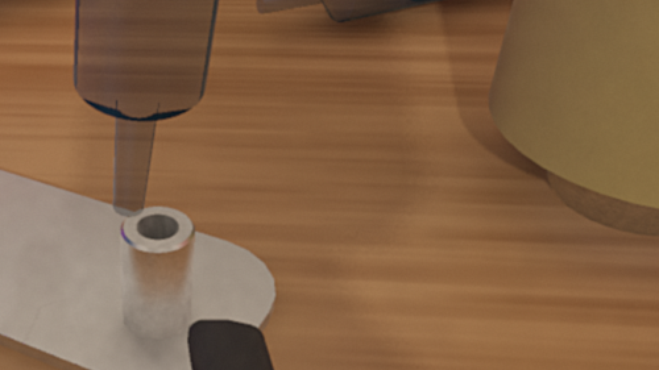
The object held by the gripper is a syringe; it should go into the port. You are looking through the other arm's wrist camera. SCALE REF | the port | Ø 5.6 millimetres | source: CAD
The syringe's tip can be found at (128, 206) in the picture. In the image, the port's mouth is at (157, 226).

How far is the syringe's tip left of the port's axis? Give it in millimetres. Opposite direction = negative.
+3.5
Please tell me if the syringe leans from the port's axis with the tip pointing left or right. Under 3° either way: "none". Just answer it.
left
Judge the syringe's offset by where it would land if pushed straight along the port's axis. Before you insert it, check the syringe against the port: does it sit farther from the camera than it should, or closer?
Closer
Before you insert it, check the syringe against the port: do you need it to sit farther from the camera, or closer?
Farther
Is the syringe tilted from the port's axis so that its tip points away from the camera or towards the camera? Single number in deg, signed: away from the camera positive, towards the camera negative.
+7
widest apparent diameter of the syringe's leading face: 31 px
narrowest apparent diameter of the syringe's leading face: 21 px
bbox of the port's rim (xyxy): [136, 214, 179, 240]
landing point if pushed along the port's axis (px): (129, 277)
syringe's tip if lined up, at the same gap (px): (158, 157)
